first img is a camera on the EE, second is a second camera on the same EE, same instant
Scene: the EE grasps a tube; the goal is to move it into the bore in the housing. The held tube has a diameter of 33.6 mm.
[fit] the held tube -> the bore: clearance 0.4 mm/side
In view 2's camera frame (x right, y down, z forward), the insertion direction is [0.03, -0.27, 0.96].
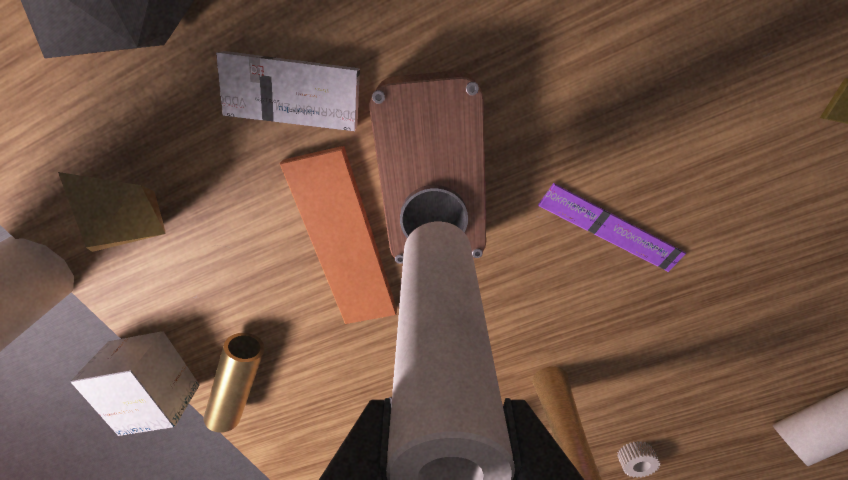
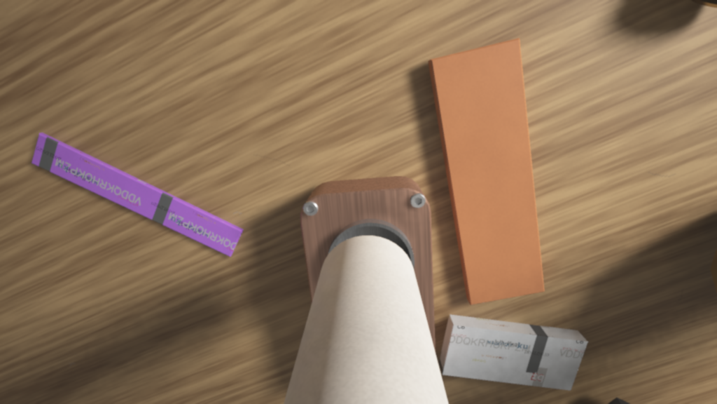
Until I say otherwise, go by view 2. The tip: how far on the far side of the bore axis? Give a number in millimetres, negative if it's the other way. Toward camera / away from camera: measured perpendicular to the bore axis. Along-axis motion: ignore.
-5.6
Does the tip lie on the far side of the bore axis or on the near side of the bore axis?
Near side
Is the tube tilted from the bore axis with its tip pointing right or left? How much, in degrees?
0°
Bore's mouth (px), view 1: (433, 220)
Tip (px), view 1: (437, 251)
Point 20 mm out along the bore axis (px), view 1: (434, 237)
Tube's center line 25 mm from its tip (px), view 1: (439, 279)
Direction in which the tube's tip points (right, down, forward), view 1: [0.00, -0.48, 0.88]
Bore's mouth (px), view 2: (370, 264)
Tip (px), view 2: (367, 279)
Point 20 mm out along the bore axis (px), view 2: (370, 287)
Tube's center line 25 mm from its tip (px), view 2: (366, 320)
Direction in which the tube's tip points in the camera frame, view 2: [0.03, -0.27, 0.96]
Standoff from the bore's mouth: 24.2 mm
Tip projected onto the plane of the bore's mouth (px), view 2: (367, 251)
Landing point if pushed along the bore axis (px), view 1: (436, 229)
